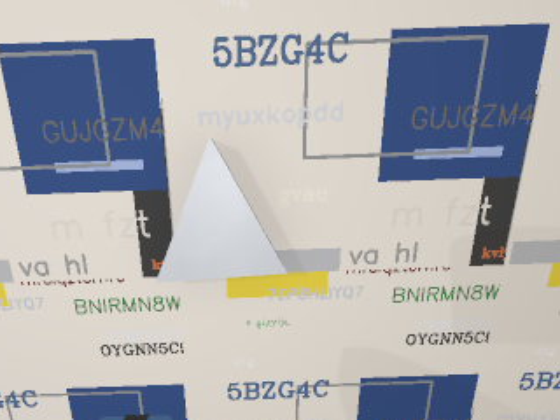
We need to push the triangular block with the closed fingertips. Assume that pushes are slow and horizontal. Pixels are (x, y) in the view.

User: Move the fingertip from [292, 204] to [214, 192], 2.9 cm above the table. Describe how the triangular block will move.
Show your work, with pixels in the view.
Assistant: In the view, it goes mostly left.
The center of mass is at [218, 228].
The push's line passes above the center of mass.
Pushing left, above the center of mass, turns it counterclockwise.
Answer: It slides, and turns counterclockwise by about 25° (seen from above).
